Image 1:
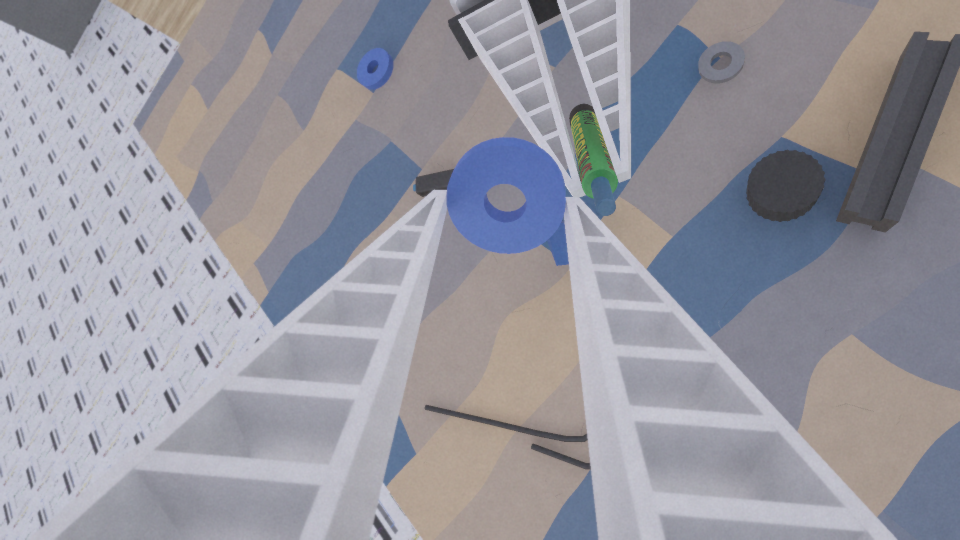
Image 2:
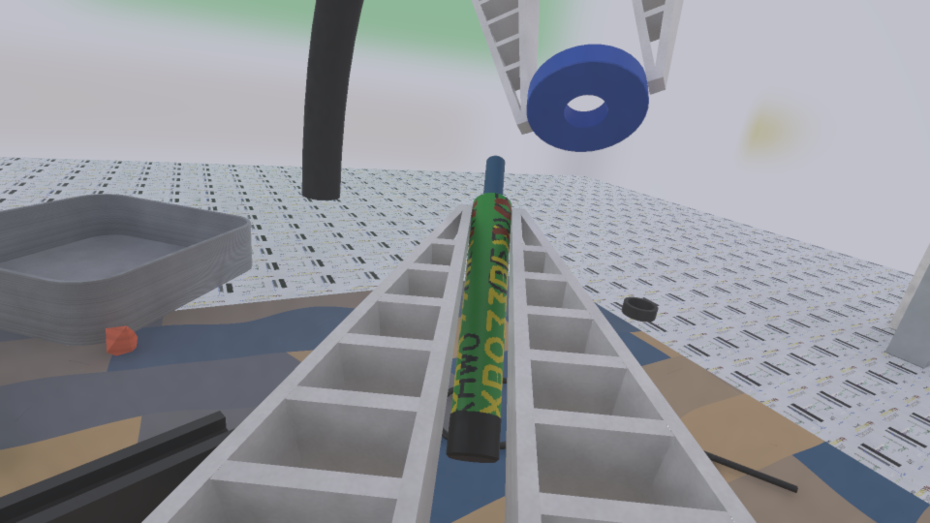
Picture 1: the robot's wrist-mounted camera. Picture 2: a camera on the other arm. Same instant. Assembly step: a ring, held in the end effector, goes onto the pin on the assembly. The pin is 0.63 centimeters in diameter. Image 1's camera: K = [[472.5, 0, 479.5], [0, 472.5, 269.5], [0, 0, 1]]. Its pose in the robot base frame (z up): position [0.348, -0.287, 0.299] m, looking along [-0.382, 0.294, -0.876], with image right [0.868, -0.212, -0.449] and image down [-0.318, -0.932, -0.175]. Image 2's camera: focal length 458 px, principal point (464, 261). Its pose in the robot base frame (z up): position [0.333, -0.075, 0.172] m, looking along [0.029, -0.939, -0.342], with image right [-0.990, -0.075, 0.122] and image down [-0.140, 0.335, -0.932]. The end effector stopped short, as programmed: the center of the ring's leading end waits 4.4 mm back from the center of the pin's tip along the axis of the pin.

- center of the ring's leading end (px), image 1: (507, 193)
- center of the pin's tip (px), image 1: (606, 208)
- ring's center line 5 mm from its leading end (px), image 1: (505, 200)
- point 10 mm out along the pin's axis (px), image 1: (610, 223)
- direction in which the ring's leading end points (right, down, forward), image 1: [0.13, -0.57, 0.81]
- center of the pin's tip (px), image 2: (495, 160)
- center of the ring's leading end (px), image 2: (585, 112)
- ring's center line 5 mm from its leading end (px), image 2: (585, 100)
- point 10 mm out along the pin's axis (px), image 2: (497, 139)
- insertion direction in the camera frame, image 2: [-0.09, 0.87, -0.49]
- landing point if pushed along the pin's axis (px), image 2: (586, 122)
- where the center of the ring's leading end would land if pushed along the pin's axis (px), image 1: (507, 186)

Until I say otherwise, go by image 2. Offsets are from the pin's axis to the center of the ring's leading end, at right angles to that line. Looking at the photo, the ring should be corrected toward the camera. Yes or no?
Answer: No

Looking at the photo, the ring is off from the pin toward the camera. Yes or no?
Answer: Yes

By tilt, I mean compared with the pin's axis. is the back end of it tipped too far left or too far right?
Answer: right

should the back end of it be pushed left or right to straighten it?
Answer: left

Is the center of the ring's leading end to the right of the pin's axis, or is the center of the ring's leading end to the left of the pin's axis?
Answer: right

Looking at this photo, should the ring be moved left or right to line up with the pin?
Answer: It should be moved left.

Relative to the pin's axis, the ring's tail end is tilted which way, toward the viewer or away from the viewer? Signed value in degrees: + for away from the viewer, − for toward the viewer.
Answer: -1
